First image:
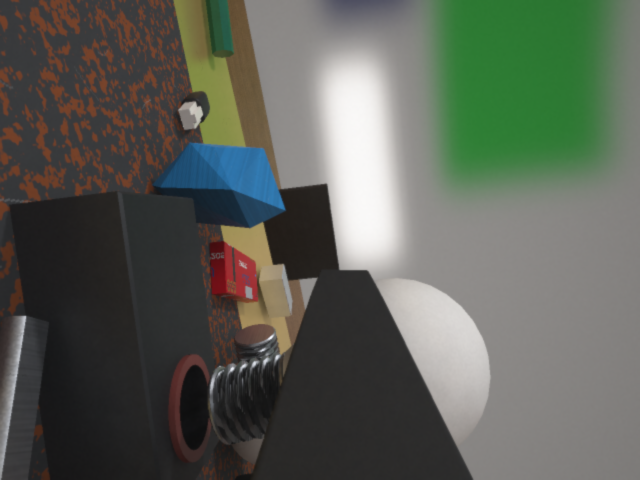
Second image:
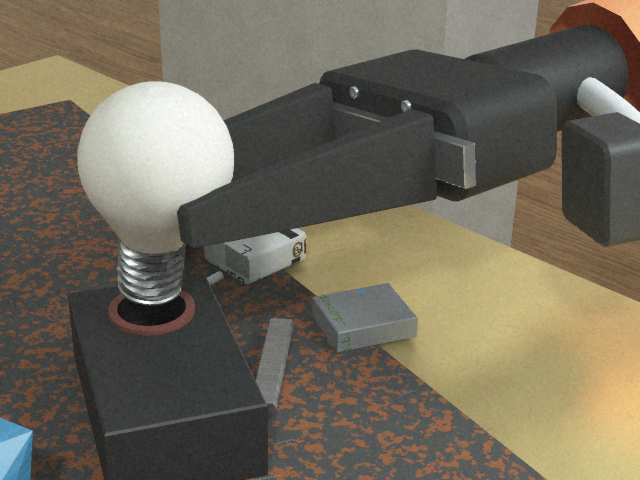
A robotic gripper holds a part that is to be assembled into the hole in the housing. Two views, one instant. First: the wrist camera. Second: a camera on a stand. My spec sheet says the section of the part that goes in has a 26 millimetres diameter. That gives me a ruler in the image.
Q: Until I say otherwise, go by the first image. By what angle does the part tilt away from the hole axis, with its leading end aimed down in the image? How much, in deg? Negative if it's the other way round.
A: 7
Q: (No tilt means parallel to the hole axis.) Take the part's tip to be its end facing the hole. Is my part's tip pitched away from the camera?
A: Yes.
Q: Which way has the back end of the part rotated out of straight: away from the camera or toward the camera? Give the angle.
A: Toward the camera, 7°
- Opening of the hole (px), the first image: (195, 406)
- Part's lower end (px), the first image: (223, 405)
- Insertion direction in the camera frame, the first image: [-0.99, 0.11, 0.08]
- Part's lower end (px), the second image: (149, 286)
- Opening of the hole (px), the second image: (151, 307)
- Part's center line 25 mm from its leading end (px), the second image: (152, 235)
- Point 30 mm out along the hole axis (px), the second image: (147, 241)
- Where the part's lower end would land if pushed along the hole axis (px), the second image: (151, 306)
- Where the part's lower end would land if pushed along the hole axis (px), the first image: (196, 407)
